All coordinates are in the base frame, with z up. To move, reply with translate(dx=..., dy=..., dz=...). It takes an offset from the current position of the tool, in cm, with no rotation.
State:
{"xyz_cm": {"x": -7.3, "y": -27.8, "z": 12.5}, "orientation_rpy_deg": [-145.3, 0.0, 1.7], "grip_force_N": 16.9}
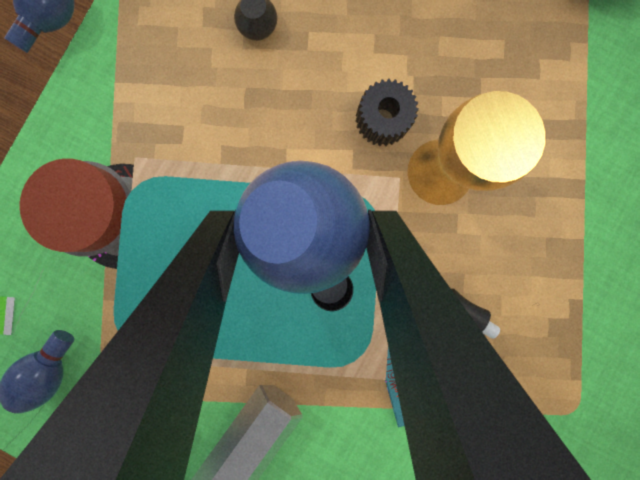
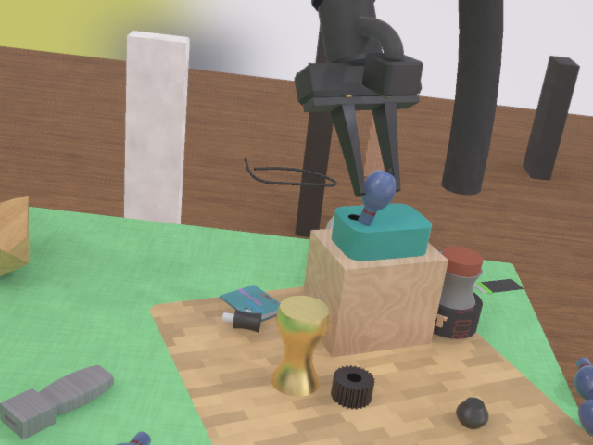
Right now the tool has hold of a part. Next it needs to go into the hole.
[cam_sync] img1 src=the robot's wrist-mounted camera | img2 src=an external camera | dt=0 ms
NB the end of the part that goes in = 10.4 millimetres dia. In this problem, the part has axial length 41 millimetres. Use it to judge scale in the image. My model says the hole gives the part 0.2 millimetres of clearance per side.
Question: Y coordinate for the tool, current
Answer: -27.8 cm
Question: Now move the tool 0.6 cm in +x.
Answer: translate(dx=0.6, dy=0.0, dz=0.0)
